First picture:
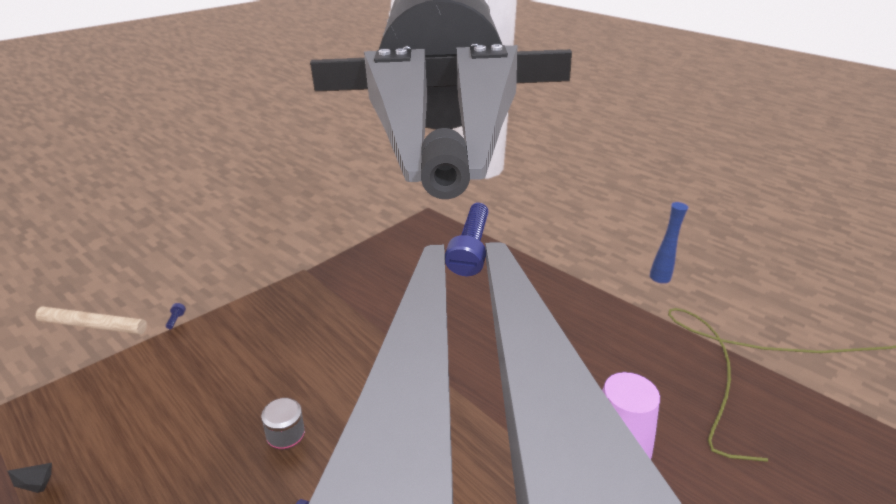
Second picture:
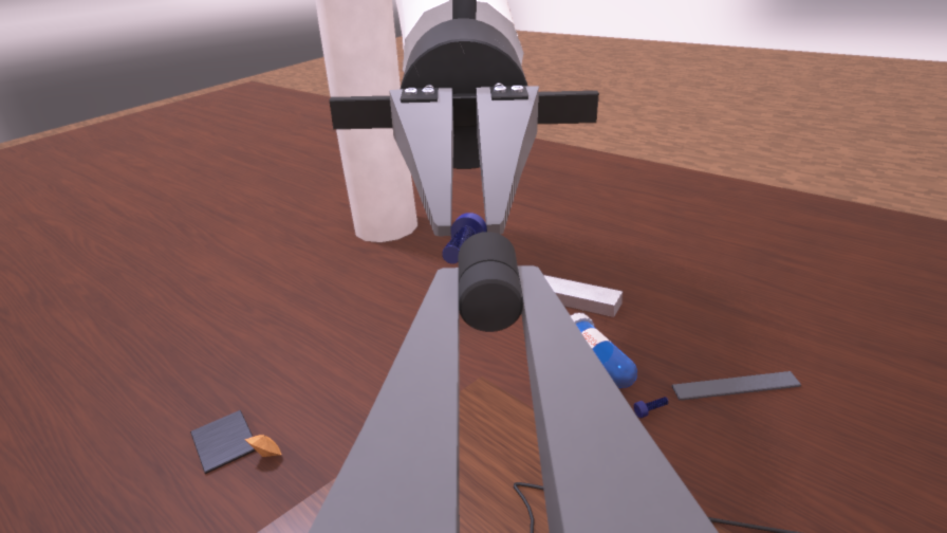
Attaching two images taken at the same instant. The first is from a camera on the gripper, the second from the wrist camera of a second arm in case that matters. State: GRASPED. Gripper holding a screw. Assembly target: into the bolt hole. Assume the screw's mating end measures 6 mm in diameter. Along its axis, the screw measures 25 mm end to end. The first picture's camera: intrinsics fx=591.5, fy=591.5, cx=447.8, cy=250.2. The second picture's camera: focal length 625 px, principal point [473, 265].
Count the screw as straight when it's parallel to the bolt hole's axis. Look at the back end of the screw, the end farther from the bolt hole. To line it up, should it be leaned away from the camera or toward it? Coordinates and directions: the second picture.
Toward it

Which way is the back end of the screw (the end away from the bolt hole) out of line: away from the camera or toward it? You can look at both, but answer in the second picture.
Away from the camera

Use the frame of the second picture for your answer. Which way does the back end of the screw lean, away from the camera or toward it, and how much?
Away from the camera, 9.8 degrees.

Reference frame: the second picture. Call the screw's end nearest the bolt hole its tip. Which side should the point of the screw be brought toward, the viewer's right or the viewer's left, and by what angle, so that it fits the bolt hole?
The viewer's right, 14.7°

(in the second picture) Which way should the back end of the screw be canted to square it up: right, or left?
It should be canted left.

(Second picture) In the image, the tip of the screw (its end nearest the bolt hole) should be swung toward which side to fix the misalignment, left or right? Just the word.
right

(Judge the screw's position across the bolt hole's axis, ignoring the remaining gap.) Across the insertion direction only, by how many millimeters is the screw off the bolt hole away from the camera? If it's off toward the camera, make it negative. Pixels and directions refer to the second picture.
+5.8 mm

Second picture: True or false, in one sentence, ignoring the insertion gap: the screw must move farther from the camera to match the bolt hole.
False, it must not move farther from the camera.

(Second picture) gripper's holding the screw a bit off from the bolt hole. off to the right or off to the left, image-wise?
to the left

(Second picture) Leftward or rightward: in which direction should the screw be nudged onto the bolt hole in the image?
Rightward
